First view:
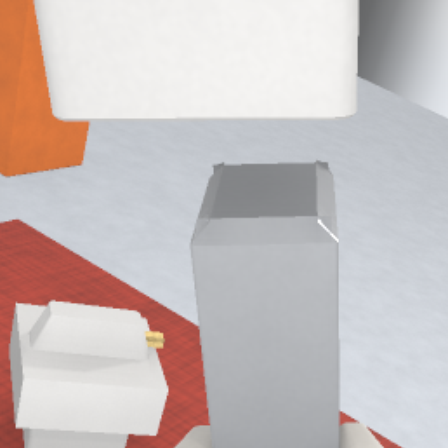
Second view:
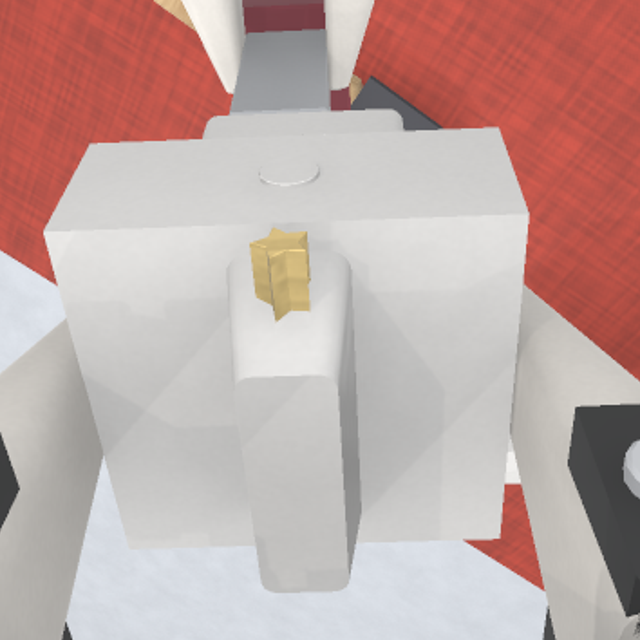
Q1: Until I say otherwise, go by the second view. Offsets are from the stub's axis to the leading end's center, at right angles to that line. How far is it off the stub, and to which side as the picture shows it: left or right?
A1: 4.2 mm to the right
